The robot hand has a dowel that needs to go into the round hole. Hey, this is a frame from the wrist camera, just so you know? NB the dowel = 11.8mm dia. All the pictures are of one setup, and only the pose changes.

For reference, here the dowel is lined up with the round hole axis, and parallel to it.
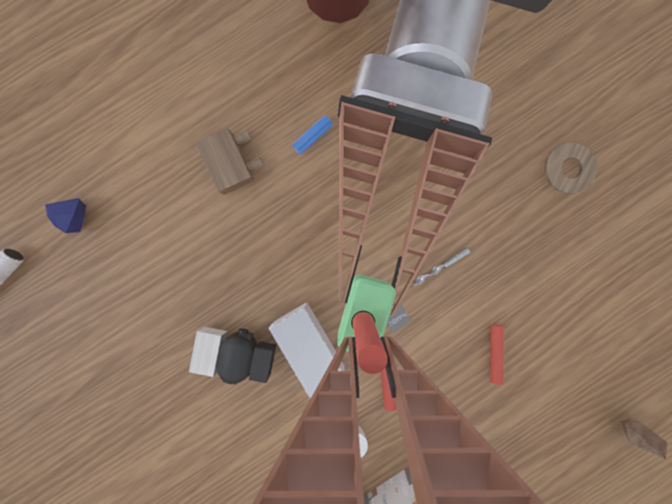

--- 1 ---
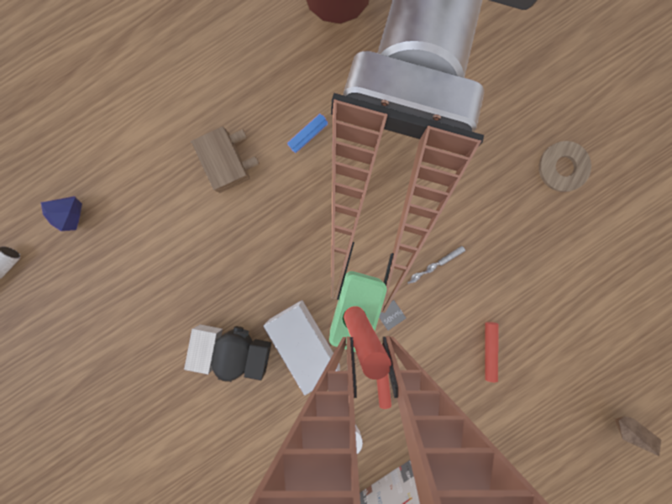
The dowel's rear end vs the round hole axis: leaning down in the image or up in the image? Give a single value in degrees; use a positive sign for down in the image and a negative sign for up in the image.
+7

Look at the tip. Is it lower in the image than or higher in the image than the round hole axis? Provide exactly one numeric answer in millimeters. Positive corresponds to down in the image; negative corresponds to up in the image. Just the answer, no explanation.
-2
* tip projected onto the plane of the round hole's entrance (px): (354, 315)
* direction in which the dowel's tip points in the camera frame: [-0.10, -0.18, 0.98]

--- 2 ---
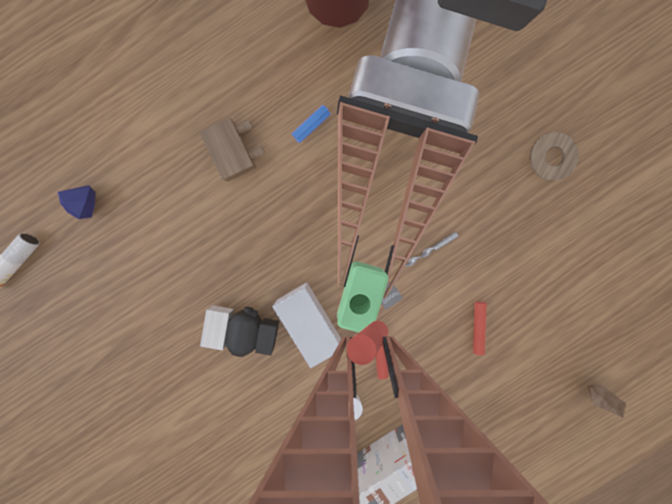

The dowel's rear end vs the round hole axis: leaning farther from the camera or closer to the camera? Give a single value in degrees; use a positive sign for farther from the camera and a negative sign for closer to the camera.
-16

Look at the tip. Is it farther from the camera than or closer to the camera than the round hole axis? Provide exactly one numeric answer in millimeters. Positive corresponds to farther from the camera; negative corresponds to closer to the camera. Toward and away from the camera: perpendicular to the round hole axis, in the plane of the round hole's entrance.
+8
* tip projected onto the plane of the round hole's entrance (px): (371, 314)
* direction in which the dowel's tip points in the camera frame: [0.23, 0.09, 0.97]
